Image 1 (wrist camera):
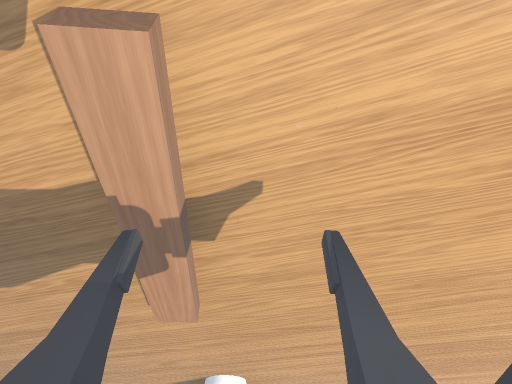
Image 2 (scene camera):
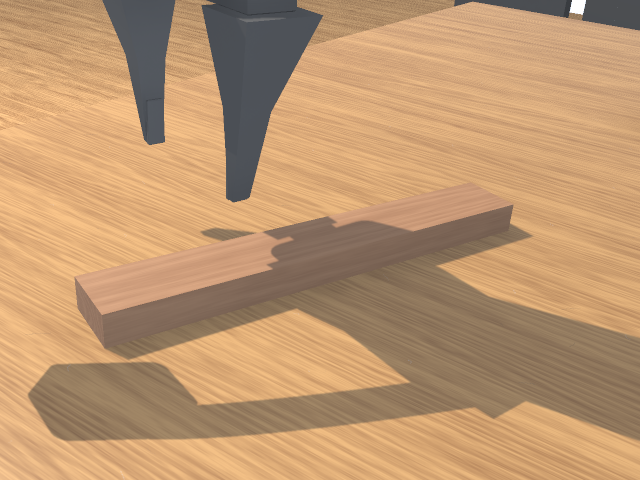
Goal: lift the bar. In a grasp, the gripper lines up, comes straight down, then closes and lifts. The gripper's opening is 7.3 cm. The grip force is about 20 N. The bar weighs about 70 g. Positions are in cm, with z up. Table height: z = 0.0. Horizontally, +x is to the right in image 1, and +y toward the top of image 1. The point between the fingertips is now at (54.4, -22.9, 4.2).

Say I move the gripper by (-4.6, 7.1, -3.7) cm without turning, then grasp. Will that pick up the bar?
Yes.

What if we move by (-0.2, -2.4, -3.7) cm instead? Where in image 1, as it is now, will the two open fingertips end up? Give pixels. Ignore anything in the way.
(165, 205) and (302, 205)

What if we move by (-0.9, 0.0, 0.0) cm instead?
(117, 235) and (298, 235)

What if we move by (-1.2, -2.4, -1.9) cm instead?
(138, 231) and (286, 232)

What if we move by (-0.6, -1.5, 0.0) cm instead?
(137, 255) and (304, 256)
